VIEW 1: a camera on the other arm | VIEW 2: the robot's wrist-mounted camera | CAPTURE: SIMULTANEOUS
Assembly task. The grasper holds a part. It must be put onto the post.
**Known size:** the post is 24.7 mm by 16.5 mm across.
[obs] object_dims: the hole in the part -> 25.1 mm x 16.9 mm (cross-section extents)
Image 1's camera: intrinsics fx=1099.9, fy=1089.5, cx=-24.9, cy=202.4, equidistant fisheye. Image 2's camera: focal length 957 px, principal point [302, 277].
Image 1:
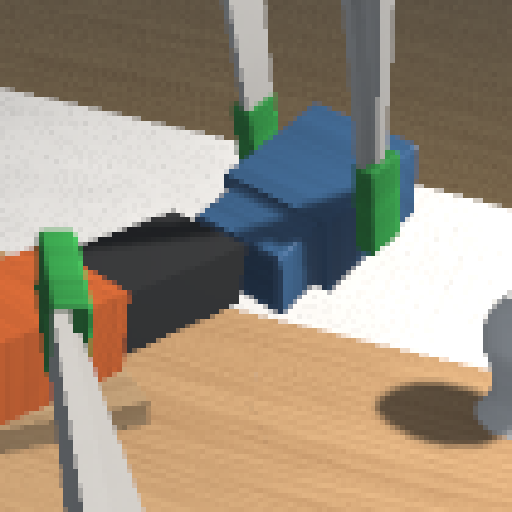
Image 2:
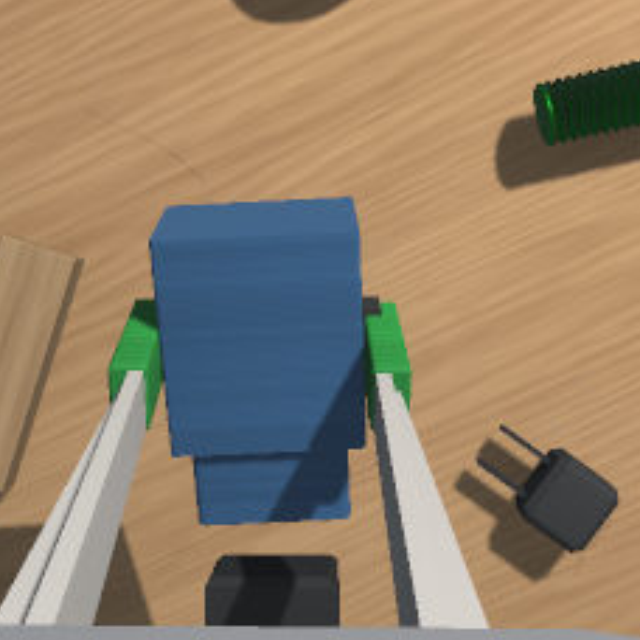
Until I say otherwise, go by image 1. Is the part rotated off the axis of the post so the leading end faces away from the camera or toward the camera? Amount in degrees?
10.9° away
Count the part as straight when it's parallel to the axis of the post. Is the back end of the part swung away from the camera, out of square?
No
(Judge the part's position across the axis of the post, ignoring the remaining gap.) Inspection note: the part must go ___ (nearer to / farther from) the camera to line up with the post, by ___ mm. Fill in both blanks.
Nearer to, 4.5 mm
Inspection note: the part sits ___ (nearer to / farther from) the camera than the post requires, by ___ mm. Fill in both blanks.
Farther from, 4.5 mm
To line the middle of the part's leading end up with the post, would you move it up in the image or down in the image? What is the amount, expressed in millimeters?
5.4 mm up
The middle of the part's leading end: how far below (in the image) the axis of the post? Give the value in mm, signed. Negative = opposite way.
5.4
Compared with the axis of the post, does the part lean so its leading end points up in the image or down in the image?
down
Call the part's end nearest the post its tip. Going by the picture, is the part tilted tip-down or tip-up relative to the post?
tip-down
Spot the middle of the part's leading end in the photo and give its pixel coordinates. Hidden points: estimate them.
[238, 265]
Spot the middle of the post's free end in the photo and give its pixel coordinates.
[210, 254]
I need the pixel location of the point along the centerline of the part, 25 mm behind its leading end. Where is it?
[296, 215]
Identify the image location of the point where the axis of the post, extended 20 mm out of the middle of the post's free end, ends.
[260, 233]
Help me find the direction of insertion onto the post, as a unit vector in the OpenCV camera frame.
[-0.81, 0.25, -0.54]
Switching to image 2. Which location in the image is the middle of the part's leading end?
[275, 493]
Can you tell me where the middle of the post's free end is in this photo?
[274, 565]
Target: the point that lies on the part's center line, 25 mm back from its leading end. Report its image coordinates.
[268, 381]
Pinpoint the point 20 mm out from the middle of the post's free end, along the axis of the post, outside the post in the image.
[271, 462]
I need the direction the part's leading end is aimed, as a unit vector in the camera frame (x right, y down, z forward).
[0.05, 0.95, 0.32]
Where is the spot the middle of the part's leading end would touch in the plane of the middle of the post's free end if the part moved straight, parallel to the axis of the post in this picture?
[277, 554]
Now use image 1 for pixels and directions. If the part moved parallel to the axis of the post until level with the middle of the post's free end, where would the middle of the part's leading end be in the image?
[207, 278]
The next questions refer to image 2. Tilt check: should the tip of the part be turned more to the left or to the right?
left
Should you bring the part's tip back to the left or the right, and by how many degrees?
The left, 2.4°
